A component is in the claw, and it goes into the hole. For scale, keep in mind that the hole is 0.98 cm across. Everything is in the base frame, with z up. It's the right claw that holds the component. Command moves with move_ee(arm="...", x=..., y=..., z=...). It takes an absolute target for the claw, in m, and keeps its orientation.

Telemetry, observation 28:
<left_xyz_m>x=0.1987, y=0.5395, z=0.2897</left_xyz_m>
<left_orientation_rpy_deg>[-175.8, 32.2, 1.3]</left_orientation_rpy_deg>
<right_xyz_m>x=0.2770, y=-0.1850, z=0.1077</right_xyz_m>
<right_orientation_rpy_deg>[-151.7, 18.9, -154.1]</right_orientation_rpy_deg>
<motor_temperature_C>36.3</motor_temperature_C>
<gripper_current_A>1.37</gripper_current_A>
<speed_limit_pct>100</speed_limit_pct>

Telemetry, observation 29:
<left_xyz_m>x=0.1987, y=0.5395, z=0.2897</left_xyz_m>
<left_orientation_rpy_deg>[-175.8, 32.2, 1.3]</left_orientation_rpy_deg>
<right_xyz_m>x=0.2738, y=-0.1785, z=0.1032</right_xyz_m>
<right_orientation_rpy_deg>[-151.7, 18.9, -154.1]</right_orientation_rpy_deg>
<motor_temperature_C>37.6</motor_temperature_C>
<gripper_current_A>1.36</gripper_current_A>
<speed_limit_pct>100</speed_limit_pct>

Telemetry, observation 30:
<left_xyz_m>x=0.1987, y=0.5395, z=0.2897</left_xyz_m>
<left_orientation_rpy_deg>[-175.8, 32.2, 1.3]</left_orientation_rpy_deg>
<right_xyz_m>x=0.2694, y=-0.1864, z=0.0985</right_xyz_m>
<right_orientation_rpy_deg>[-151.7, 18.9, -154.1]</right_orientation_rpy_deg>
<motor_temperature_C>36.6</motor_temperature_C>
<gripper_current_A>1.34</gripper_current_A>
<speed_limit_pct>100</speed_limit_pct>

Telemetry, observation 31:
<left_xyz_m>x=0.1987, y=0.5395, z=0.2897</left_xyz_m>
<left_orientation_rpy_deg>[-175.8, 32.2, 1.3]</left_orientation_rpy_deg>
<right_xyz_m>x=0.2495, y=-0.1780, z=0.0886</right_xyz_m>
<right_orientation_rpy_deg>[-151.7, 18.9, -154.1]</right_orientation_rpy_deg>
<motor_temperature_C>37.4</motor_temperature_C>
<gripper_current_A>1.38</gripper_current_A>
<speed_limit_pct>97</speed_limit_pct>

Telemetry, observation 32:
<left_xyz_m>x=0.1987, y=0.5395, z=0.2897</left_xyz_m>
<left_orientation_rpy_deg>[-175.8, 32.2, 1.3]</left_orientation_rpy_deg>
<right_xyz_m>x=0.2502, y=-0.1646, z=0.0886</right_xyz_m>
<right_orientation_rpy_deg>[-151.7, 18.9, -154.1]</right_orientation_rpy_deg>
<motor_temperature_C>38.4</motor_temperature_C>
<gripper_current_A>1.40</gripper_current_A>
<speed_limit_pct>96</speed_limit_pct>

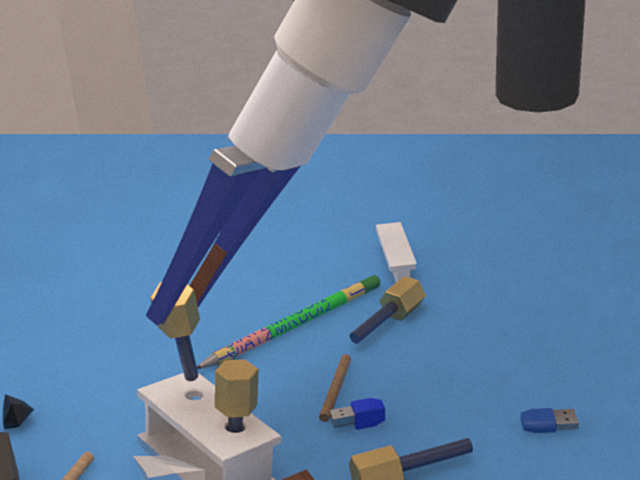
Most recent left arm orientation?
[-175.8, 32.2, 1.3]
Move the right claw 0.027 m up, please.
move_ee(arm="right", x=0.2502, y=-0.1646, z=0.1156)
